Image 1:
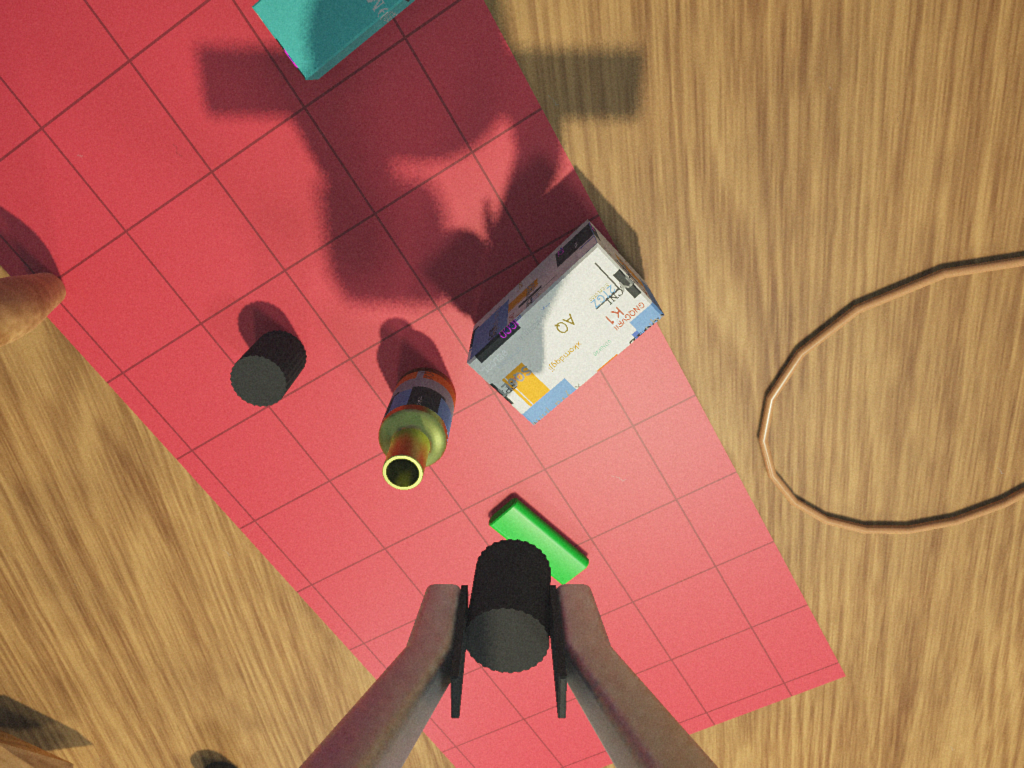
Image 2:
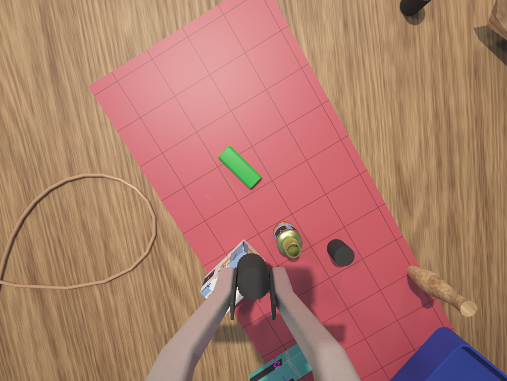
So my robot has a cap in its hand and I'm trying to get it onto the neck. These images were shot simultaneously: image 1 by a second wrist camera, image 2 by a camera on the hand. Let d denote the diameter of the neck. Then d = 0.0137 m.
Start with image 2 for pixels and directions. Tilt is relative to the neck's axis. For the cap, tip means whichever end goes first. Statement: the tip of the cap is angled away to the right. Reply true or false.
false

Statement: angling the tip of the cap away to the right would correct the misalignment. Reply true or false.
true

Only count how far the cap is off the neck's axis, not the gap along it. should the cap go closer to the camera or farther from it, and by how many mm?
farther from the camera, 12.9 mm

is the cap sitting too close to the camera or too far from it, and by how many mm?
too close to the camera, 12.9 mm

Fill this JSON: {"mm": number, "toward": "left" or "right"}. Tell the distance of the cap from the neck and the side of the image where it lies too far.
{"mm": 35.2, "toward": "left"}

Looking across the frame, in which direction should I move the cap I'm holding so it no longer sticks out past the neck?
To the right.

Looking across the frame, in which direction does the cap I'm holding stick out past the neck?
To the left.
